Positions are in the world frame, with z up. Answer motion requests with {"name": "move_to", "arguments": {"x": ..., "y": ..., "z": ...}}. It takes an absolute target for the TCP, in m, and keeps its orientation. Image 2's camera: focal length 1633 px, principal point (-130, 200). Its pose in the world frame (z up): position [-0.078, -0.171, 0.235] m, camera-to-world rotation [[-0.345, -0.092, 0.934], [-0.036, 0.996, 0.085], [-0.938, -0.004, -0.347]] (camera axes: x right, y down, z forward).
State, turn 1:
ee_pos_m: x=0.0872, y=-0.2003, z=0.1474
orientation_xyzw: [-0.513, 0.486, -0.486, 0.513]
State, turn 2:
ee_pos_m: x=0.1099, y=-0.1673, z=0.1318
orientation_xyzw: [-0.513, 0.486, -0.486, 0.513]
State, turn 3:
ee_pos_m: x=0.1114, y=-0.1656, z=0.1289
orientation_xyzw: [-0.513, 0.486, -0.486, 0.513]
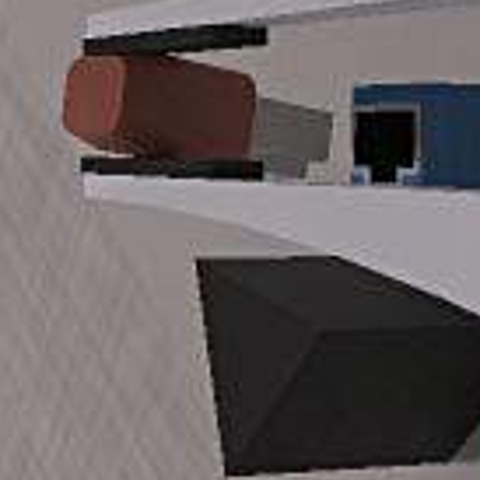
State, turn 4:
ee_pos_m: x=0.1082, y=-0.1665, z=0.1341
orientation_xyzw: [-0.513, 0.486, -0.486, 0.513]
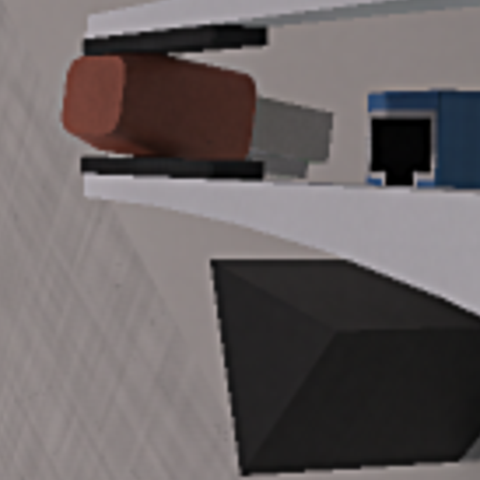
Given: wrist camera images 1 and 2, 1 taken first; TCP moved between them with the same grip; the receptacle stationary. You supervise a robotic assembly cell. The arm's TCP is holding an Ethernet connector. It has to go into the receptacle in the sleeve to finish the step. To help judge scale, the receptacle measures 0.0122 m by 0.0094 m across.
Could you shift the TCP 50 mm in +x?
{"name": "move_to", "arguments": {"x": 0.1582, "y": -0.1665, "z": 0.1341}}

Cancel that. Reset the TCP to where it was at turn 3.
{"name": "move_to", "arguments": {"x": 0.1114, "y": -0.1656, "z": 0.1289}}

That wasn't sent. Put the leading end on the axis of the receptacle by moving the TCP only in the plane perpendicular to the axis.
{"name": "move_to", "arguments": {"x": 0.1040, "y": -0.1660, "z": 0.1341}}

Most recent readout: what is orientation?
[-0.513, 0.486, -0.486, 0.513]
